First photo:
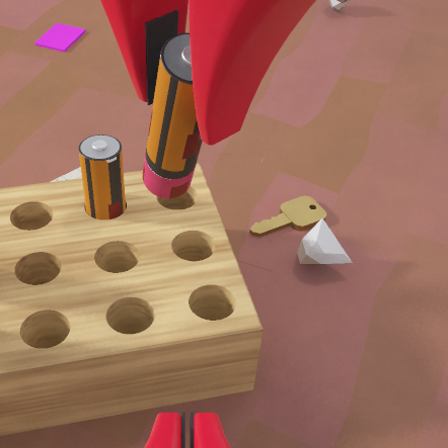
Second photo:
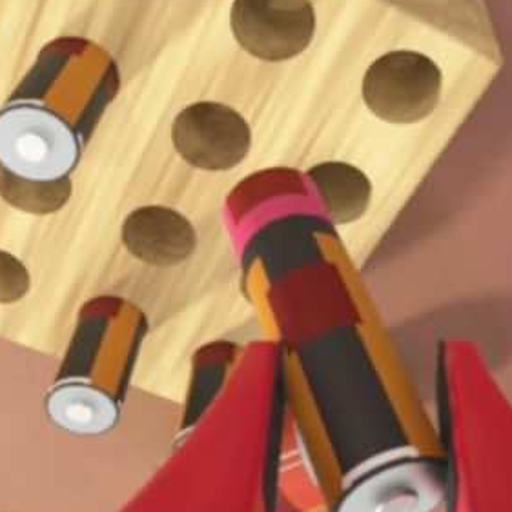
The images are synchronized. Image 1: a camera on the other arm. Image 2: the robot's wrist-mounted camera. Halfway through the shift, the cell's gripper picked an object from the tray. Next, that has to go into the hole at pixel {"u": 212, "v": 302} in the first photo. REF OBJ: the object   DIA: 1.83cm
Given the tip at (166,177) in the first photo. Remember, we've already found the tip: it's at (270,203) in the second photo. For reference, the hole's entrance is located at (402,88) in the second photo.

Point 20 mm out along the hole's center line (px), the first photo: (214,267)
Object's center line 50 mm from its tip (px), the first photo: (185,91)
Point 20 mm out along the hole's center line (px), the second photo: (406,129)
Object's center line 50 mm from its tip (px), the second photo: (358,413)
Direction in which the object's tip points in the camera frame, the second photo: [-0.33, -0.62, 0.71]
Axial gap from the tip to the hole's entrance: 47.8 mm
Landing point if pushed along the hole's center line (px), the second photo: (287,91)
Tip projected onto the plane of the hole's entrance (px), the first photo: (167,267)
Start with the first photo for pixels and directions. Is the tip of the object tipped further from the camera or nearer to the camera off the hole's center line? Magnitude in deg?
Further, 19.8°
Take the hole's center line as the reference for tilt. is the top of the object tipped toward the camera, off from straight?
yes
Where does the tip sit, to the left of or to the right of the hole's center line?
Left
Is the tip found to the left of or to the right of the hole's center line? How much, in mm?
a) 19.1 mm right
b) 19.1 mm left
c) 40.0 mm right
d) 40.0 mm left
b
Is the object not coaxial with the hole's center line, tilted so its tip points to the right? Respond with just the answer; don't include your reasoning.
No
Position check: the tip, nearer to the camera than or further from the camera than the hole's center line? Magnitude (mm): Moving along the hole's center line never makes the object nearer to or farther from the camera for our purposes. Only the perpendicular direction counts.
Further, 18.9 mm
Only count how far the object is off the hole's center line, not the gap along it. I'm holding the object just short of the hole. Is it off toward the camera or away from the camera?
It's off away from the camera.
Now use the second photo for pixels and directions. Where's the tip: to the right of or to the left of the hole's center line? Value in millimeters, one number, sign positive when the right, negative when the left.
-26.8
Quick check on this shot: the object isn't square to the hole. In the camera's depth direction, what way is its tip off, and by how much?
Toward the camera, 7.4°
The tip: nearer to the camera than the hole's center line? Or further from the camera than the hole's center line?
Further
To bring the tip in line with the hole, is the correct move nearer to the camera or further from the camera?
Nearer
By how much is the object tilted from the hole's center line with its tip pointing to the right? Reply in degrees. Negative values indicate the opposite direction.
-19.9
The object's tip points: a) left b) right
a
